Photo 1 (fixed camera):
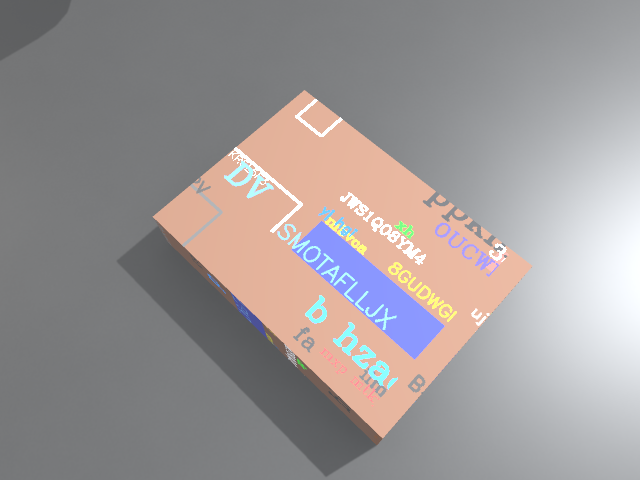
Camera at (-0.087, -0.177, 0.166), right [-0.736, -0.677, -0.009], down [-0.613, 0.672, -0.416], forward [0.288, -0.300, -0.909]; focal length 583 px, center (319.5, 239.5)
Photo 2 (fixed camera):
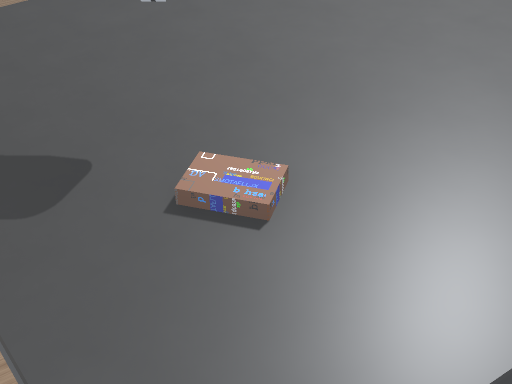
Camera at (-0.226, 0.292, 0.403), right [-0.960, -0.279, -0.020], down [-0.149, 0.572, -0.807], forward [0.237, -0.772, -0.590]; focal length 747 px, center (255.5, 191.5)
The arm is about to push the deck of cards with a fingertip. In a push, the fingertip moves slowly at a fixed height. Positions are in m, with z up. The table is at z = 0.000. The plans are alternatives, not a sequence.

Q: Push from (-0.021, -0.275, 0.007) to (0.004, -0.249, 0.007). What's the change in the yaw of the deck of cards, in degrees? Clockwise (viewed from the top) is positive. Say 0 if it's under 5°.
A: -19

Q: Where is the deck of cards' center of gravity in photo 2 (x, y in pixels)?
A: (232, 184)

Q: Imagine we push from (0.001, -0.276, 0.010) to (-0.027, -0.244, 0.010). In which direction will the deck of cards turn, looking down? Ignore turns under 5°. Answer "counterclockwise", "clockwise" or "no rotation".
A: counterclockwise

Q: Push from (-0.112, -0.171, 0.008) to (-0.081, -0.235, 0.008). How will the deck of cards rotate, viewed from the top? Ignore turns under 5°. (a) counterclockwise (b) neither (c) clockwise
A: a
